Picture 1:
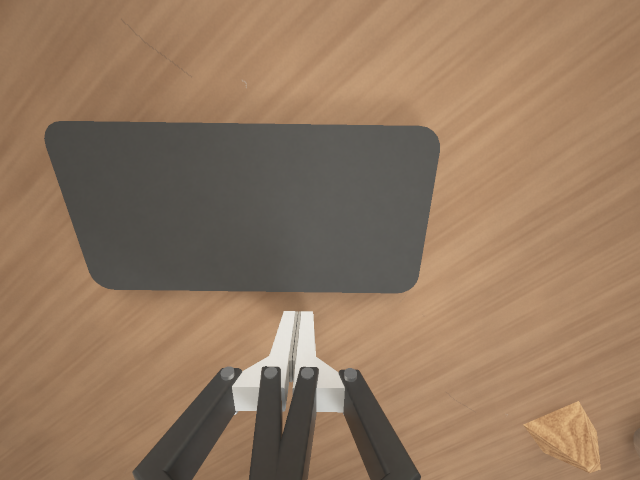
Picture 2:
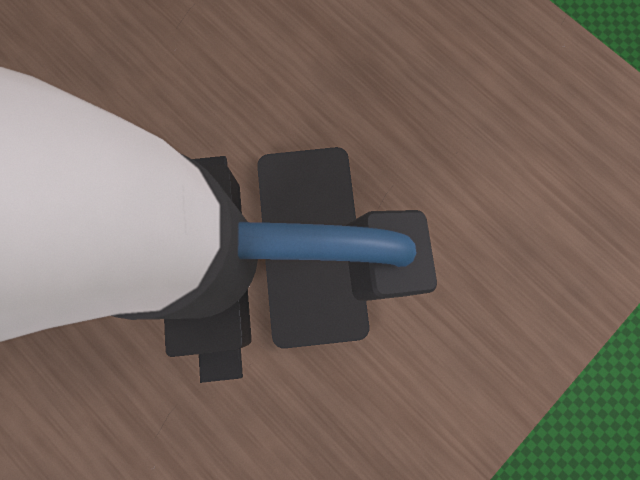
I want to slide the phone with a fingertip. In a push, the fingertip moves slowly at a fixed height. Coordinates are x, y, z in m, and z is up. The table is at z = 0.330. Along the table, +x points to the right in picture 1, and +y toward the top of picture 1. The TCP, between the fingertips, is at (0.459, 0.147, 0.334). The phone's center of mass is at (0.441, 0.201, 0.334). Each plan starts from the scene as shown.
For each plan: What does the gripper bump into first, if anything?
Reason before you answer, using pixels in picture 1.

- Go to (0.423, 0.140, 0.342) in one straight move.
Path of the gripper's tip: (298, 321) to (222, 341)
Height above the table: 0.004 m to 0.012 m
Nothing is in the way.
Answer: Nothing

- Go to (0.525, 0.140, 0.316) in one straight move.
Path of the gripper's tip: (298, 321) to (417, 309)
Height above the table: 0.004 m to -0.014 m
After 0.018 m, a finger hits the table at (331, 308).
Answer: The table

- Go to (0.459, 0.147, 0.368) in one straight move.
Path of the gripper's tip: (298, 321) to (291, 378)
Height above the table: 0.004 m to 0.038 m
Nothing is in the way.
Answer: Nothing
